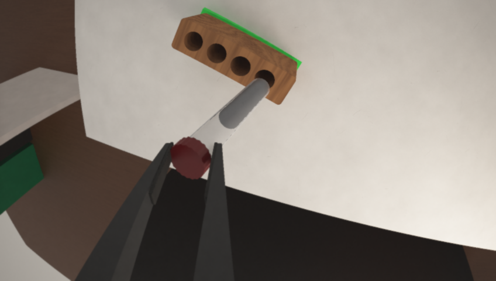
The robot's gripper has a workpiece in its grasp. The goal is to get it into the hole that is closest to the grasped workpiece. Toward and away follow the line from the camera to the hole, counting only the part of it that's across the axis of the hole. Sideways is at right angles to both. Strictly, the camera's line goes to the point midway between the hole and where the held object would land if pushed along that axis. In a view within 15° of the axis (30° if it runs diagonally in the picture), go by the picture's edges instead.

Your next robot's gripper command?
Tilt the workpiece's rear end 9° right and 4° closer to the camera, pivoting on its leading end. Shift the workpiece 2 mm closer to the camera. Then push it straight in.
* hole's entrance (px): [264, 79]
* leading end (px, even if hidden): [260, 87]
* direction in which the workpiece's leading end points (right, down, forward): [0.37, -0.49, 0.79]
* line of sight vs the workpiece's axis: 27°

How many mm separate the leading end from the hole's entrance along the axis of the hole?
Can't tell exactly from this far: probably 5 to 31 mm. A closer look would settle it.
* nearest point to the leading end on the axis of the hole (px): [261, 85]
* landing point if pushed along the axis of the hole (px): [263, 81]
